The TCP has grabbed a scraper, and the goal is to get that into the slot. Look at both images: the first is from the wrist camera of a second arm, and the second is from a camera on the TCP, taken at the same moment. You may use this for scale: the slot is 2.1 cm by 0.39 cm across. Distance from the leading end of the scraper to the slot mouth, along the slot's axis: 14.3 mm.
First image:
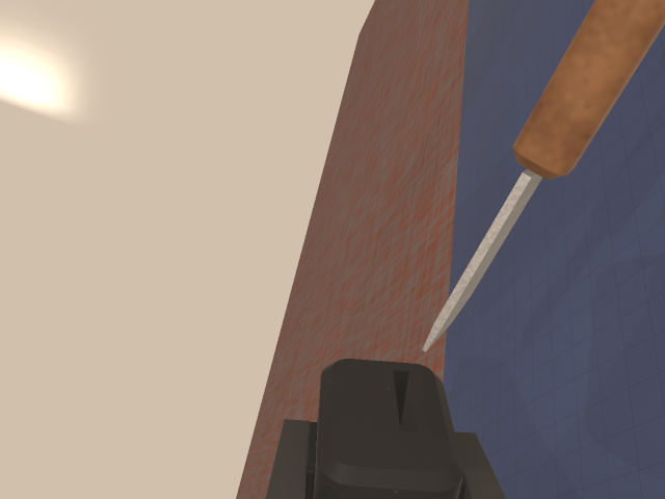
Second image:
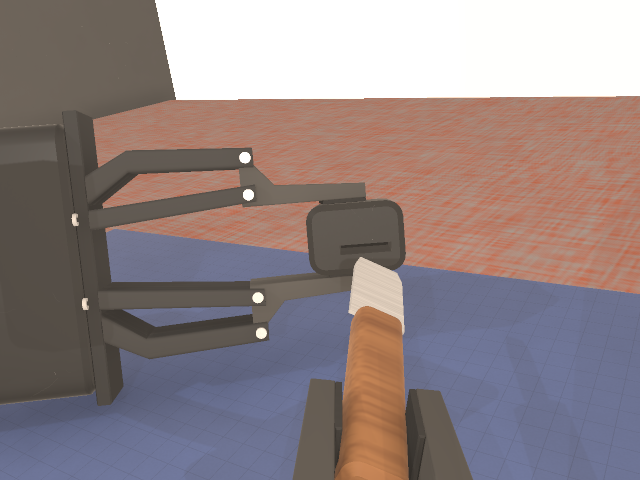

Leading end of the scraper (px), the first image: [436, 336]
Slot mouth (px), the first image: [405, 399]
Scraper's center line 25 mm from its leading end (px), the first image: [492, 243]
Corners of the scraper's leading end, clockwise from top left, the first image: [447, 322], [450, 324], [425, 352], [422, 349]
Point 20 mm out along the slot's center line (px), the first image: [418, 322]
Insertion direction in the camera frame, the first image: [-0.08, 0.90, 0.43]
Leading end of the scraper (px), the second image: [378, 265]
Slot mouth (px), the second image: [365, 248]
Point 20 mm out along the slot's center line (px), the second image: [367, 254]
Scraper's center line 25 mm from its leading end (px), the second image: [377, 296]
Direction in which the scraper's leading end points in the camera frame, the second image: [0.10, -0.38, 0.92]
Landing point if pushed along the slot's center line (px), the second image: [376, 260]
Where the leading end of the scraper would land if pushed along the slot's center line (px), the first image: [427, 389]

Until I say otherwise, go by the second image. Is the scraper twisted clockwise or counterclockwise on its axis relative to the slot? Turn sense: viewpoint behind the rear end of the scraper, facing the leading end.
Clockwise

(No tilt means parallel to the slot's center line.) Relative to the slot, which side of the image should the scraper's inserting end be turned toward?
Left

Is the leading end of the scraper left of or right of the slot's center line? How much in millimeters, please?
4.5 mm right

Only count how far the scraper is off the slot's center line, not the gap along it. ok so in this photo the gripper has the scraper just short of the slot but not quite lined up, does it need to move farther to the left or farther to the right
farther to the left

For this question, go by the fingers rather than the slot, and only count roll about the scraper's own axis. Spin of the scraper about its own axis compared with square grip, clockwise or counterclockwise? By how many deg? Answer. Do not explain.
18.3° clockwise

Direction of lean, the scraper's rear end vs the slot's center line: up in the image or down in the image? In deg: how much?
16.9° down

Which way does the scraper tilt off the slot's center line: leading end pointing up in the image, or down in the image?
Up

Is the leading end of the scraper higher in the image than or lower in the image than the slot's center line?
Lower

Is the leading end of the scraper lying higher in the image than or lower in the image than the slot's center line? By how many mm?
5.0 mm lower

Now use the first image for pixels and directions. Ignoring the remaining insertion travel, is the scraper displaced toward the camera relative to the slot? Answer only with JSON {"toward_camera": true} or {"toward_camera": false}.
{"toward_camera": false}

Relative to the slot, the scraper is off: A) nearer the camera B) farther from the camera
B
